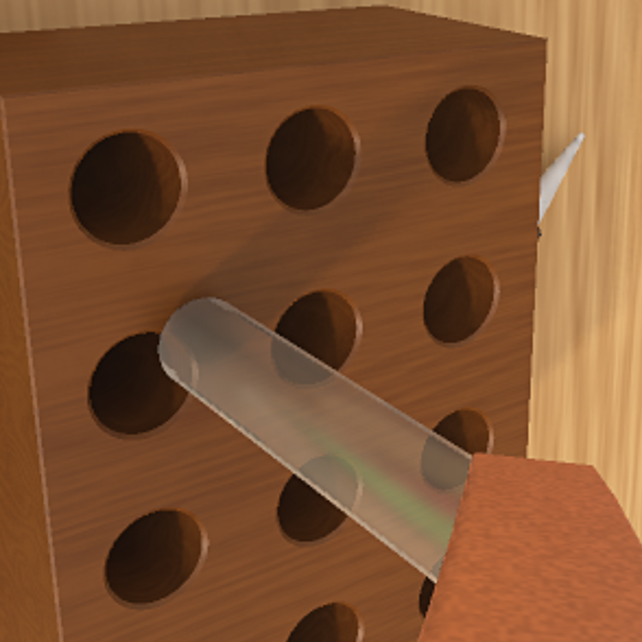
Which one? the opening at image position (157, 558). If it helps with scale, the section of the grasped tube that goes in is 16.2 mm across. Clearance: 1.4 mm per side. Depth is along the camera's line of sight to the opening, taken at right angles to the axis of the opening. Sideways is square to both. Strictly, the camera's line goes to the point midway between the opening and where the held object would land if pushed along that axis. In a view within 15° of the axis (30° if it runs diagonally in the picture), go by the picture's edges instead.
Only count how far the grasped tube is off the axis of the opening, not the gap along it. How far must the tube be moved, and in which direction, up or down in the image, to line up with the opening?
33.4 mm down
